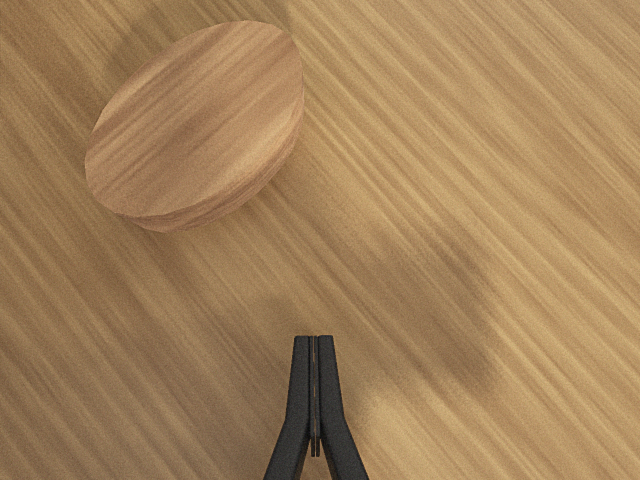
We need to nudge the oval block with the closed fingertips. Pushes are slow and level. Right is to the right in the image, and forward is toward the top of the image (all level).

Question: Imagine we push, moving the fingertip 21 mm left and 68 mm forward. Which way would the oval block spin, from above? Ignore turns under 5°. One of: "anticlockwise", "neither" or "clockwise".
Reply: anticlockwise

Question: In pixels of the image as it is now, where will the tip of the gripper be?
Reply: [253, 141]

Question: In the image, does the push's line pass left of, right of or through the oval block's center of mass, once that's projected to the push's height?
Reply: Right of it

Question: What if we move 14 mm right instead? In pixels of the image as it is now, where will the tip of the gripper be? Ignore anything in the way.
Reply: [357, 348]

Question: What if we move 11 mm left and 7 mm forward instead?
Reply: [278, 324]

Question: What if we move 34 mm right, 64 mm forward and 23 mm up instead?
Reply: [433, 125]

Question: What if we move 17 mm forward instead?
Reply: [313, 292]
